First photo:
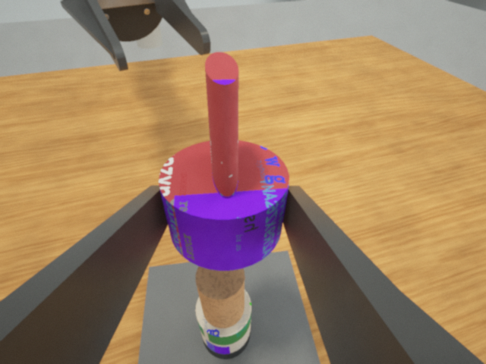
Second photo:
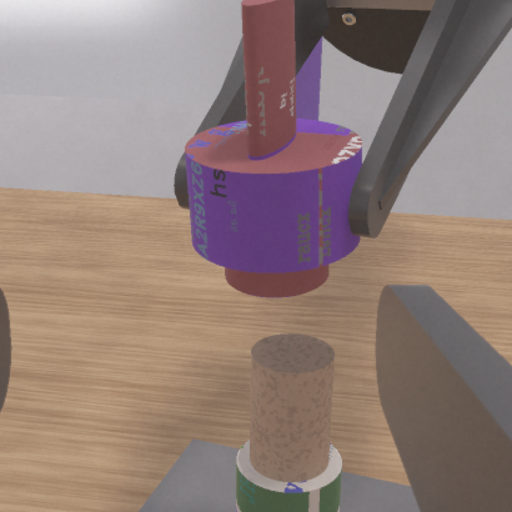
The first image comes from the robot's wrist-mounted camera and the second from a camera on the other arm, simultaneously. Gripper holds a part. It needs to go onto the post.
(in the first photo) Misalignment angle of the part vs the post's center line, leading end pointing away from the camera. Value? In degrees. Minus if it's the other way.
-4

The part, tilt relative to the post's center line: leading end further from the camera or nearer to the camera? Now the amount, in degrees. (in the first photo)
nearer, 4°

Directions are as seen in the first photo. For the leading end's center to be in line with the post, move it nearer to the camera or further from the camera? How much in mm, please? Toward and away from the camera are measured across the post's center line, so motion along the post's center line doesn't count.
nearer, 2.5 mm

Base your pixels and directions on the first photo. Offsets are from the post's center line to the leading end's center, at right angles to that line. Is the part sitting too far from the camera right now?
Yes

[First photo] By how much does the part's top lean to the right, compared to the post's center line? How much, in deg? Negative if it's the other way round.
1

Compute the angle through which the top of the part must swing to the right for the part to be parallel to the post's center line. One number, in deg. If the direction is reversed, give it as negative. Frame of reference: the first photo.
-1
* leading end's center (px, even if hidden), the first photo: (226, 240)
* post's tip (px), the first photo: (220, 275)
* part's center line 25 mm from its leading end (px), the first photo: (225, 196)
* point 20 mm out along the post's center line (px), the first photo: (217, 252)
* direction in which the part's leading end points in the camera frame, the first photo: [-0.02, 0.77, 0.63]
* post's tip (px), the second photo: (292, 352)
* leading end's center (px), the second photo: (276, 273)
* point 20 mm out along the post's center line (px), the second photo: (294, 287)
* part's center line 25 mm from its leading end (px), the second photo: (274, 186)
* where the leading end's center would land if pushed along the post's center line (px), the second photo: (275, 353)
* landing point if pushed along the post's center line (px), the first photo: (228, 269)

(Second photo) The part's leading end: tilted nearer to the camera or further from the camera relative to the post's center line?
further
